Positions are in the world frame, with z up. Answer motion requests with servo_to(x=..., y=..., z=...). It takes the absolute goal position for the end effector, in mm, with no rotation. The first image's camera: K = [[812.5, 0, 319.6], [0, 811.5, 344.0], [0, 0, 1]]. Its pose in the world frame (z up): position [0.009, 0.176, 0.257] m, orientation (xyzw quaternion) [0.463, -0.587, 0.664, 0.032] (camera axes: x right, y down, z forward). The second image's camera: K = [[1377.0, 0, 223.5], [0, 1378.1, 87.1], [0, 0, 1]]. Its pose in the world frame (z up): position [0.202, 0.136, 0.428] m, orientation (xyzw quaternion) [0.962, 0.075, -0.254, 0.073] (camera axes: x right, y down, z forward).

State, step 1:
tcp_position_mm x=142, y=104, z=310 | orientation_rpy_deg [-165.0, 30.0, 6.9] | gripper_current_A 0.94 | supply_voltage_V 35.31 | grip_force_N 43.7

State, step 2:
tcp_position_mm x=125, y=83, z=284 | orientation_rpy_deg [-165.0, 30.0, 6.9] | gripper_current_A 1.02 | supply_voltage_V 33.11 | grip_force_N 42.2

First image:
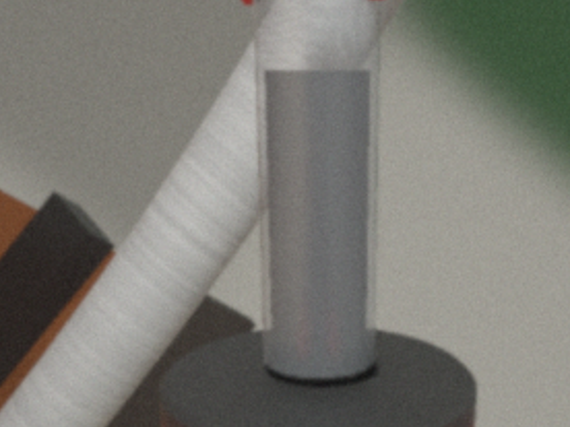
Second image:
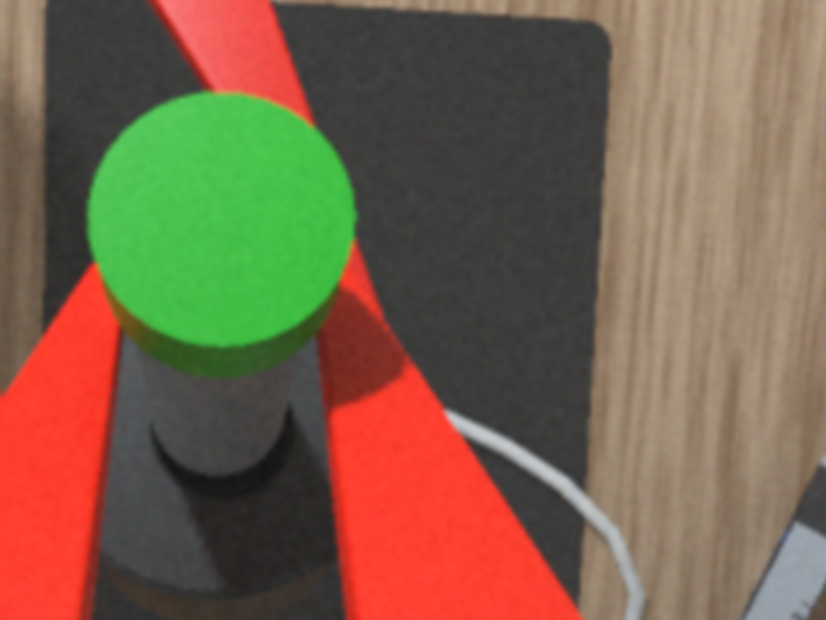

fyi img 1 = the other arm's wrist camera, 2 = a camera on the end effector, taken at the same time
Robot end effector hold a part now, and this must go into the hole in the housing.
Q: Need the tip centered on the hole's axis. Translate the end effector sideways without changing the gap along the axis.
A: servo_to(x=127, y=81, z=285)
